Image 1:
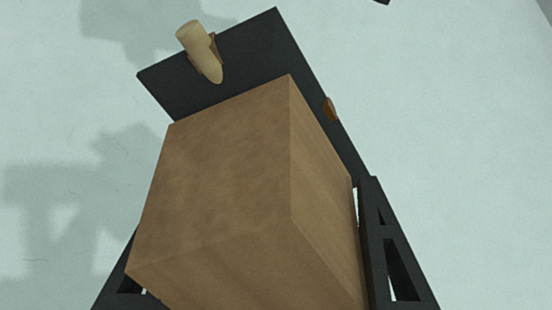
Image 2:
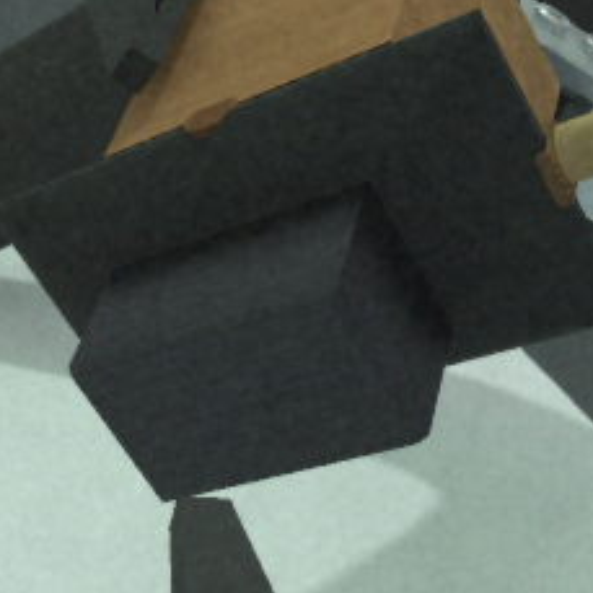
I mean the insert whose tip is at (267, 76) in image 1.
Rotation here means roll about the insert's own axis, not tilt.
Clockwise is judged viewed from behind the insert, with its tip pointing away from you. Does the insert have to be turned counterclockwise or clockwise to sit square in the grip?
clockwise
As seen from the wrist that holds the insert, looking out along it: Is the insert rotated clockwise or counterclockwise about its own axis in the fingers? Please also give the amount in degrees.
counterclockwise, 29 degrees
